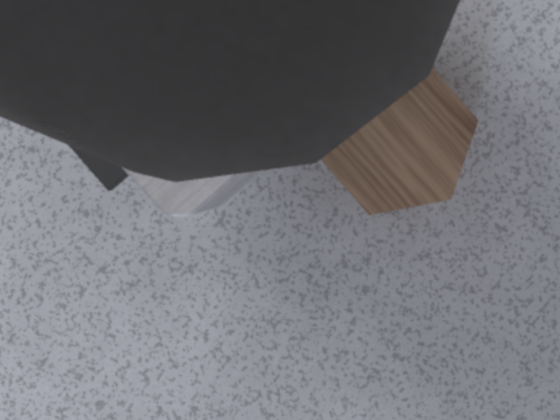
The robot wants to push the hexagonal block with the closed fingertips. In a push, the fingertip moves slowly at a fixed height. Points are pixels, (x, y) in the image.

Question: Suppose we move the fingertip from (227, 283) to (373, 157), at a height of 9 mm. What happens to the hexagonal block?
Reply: It slides along with almost no turn.
